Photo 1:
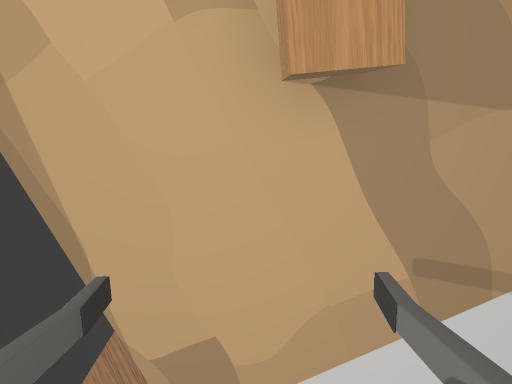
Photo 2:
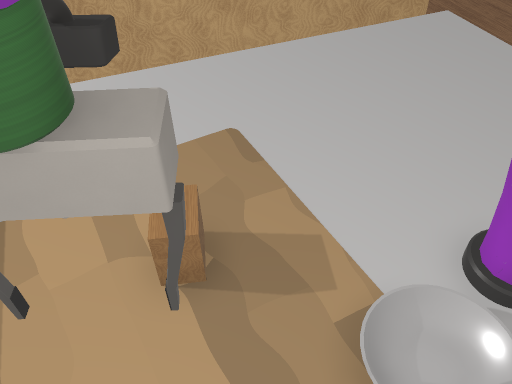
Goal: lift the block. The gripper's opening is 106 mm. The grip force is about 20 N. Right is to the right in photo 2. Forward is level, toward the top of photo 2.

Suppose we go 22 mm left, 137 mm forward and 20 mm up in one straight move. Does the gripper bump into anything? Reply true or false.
false
